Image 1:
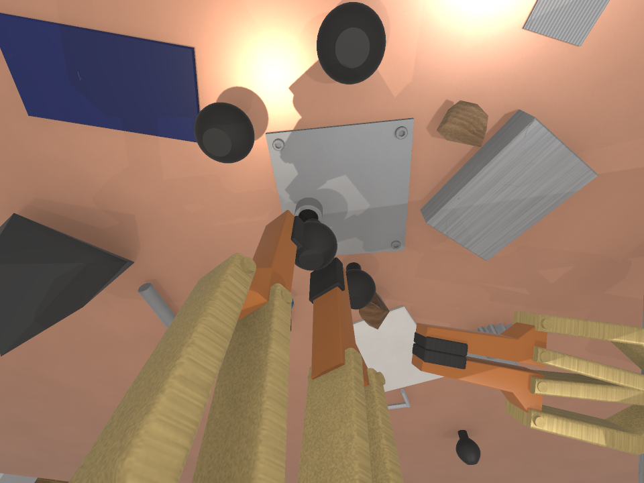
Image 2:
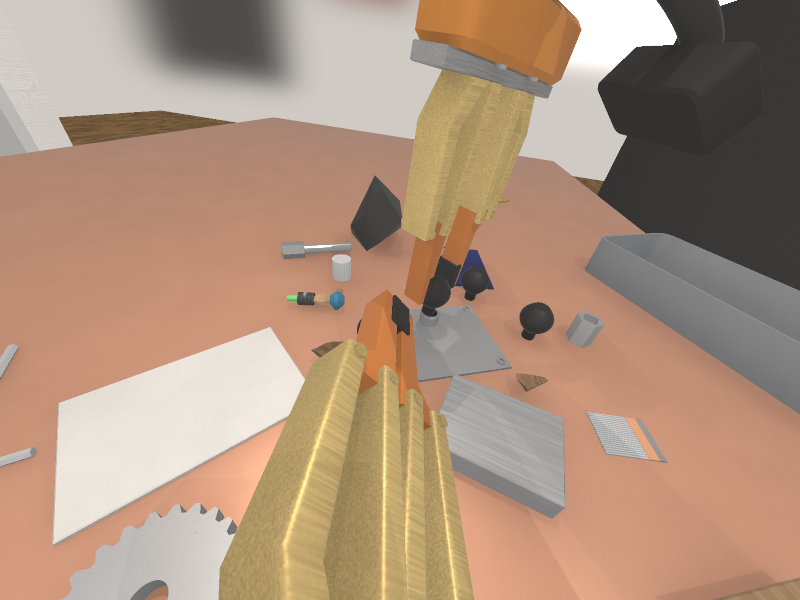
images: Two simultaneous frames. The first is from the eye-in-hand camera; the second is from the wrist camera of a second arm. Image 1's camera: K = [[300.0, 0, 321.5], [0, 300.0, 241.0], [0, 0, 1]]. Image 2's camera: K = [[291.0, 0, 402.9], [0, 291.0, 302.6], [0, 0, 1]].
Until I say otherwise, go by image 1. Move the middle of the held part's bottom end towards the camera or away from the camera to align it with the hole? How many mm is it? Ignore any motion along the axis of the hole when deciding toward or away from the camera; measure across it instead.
Towards, 3 mm
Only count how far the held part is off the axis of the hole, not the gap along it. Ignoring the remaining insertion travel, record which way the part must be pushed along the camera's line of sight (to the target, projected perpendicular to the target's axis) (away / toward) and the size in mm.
Toward, 3 mm
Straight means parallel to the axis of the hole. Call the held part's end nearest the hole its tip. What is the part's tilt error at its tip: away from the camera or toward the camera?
The tip is off by 4° away from the camera.
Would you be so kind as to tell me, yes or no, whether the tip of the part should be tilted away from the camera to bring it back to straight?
No
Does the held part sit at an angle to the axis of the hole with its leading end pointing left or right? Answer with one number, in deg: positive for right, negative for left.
-1
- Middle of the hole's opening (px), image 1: [308, 217]
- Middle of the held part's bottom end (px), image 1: [312, 226]
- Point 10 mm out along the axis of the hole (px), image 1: [306, 228]
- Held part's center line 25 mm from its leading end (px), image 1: [311, 253]
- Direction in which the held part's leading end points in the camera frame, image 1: [-0.01, -0.55, 0.84]
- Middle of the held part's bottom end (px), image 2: [427, 311]
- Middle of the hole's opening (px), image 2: [430, 312]
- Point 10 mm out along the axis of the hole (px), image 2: [432, 301]
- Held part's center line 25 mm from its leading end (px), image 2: [436, 284]
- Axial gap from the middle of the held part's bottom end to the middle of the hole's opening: 3 mm
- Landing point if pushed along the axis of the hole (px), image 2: [427, 314]
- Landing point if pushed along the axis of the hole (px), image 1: [313, 223]
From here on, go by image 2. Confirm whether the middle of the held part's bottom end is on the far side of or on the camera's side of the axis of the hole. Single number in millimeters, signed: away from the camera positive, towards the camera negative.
-3
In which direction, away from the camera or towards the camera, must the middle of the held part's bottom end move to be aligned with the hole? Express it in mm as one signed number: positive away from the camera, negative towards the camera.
3
